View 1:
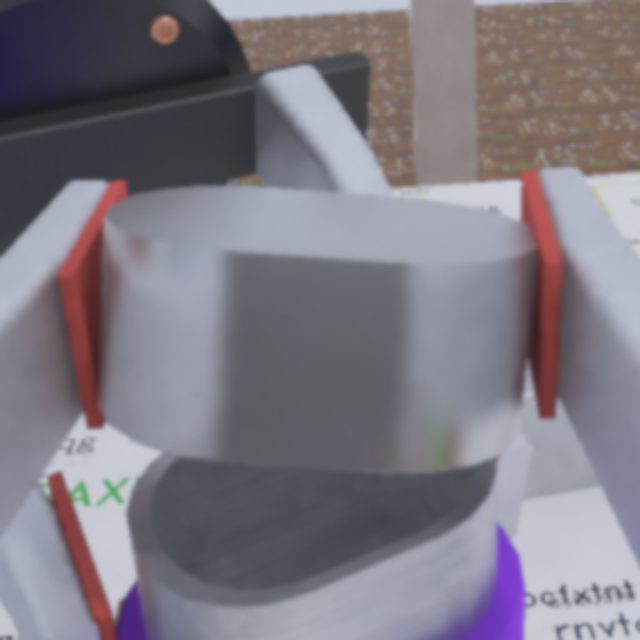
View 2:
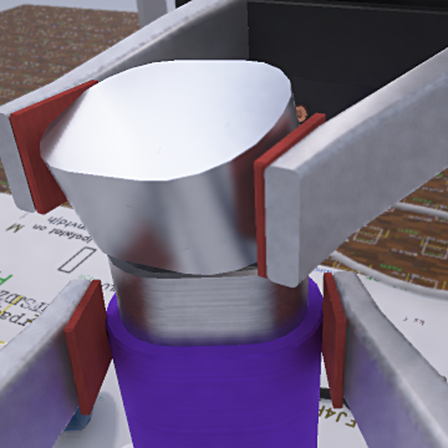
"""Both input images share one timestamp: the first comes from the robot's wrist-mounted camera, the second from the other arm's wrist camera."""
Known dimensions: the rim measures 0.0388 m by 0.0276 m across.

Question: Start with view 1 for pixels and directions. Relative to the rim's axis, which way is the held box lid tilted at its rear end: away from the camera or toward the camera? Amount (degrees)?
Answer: Away, 15°
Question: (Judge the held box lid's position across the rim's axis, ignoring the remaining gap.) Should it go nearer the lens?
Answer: Yes
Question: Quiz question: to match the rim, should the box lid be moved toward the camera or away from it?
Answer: Toward it
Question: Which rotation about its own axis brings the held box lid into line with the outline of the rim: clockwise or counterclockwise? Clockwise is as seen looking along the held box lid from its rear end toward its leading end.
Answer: Counterclockwise
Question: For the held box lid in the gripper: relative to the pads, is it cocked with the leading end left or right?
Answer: Left
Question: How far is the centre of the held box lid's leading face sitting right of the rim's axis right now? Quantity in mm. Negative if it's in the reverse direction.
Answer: 0.4
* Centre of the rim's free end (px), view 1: [315, 478]
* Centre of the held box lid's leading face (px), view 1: [314, 402]
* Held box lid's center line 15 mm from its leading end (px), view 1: [322, 262]
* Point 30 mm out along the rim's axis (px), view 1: [296, 223]
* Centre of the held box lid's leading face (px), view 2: [198, 206]
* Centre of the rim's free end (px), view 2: [208, 237]
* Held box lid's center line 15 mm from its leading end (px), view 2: [169, 136]
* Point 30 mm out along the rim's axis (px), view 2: [194, 77]
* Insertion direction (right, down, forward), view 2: [0.04, 0.81, 0.59]
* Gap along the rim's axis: 7.8 mm
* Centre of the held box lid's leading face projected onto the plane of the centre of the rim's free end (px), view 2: [201, 242]
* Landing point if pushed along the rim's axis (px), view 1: [318, 462]
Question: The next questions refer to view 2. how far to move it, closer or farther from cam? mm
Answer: farther, 1.9 mm
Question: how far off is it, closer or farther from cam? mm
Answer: closer, 1.9 mm
